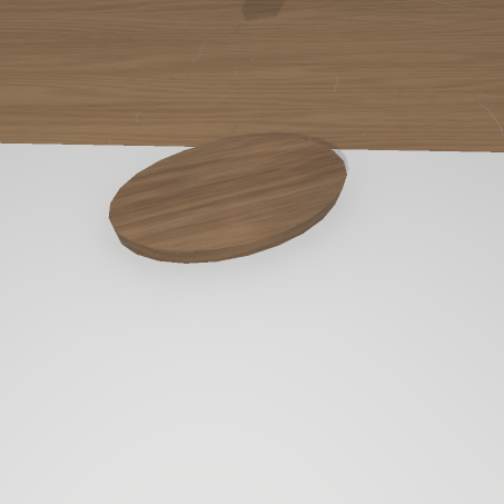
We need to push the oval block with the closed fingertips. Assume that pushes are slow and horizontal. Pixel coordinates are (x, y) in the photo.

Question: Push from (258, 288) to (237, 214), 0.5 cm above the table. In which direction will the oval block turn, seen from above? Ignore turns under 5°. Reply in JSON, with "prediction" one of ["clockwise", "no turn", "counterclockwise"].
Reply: {"prediction": "no turn"}

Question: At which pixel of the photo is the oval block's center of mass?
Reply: (229, 196)
